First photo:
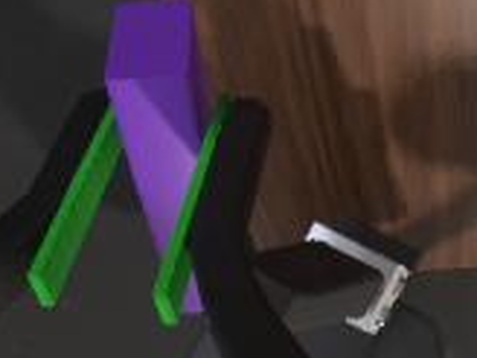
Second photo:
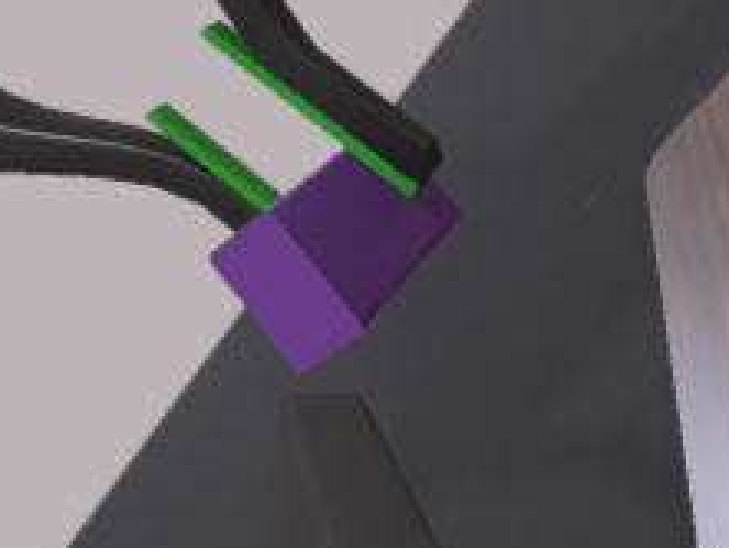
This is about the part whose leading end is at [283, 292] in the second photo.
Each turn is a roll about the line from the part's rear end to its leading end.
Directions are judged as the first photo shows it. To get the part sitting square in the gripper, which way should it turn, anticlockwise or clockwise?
clockwise
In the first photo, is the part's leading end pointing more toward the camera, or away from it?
away
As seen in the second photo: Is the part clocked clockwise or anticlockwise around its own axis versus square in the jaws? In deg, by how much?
14 degrees clockwise
